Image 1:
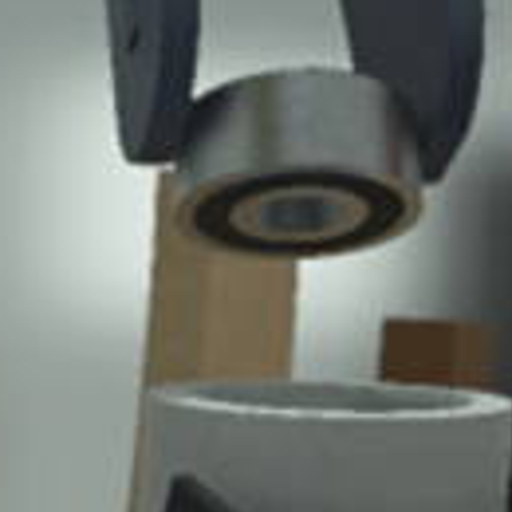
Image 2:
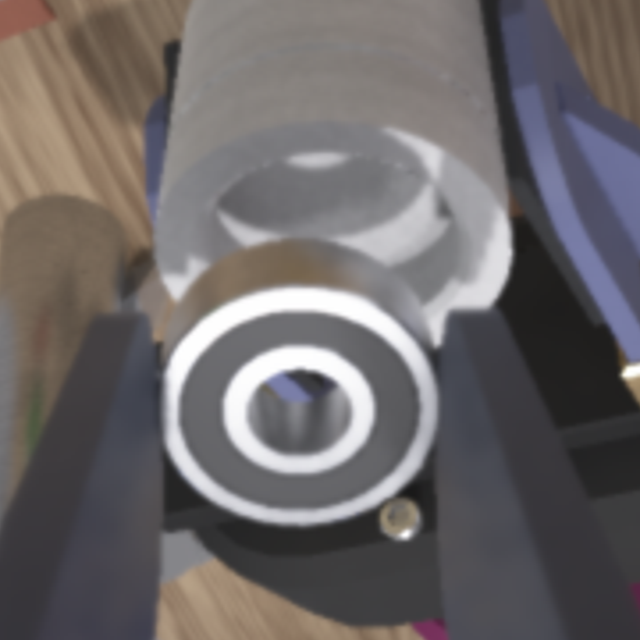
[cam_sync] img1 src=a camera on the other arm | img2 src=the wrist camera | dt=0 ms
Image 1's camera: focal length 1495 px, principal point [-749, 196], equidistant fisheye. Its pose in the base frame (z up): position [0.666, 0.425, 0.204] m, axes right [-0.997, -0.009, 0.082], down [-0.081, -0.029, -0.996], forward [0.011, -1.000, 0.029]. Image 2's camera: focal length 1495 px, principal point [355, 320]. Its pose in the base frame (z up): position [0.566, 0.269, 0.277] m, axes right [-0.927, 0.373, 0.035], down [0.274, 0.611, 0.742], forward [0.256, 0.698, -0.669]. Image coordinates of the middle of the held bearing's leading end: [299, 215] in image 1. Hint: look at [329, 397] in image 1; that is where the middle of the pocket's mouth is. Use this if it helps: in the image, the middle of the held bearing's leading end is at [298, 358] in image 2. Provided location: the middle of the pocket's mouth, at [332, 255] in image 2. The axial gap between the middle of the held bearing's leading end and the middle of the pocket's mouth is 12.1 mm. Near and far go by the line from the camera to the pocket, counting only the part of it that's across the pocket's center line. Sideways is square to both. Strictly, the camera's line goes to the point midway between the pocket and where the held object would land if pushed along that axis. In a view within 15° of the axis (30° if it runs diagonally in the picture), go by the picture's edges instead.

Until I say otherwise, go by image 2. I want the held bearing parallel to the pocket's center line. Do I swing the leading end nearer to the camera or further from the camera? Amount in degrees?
Nearer, 19 degrees
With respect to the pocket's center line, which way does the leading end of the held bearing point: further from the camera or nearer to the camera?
Further
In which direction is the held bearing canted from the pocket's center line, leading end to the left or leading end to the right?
Left
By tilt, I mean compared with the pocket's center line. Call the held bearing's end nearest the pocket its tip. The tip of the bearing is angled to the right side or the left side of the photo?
It is angled to the left side.
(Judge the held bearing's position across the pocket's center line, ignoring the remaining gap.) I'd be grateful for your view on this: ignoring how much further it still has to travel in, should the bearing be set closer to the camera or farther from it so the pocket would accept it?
farther
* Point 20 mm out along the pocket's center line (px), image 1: [333, 95]
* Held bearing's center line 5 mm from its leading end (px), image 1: [295, 147]
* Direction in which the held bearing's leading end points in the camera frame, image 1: [-0.20, 0.93, -0.31]
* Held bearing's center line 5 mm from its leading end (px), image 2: [299, 398]
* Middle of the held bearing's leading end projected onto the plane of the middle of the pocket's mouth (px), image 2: [305, 231]
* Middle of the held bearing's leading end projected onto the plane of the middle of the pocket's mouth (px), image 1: [293, 393]
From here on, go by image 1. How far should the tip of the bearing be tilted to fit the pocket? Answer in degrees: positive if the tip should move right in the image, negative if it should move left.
-3°
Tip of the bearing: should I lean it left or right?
Left.
